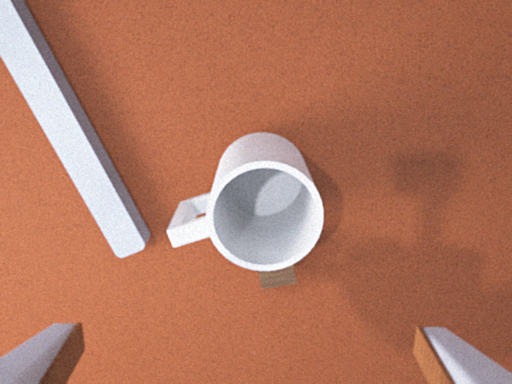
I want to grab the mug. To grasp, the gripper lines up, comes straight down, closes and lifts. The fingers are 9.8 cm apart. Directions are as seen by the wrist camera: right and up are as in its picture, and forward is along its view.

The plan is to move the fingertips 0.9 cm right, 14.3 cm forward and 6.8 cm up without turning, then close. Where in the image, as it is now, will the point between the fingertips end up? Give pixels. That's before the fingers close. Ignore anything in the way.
(267, 150)

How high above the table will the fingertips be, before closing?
6.3 cm

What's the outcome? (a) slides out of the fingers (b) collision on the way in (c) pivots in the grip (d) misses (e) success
a

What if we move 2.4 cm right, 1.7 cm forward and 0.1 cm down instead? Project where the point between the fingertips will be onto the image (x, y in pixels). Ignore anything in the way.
(323, 322)
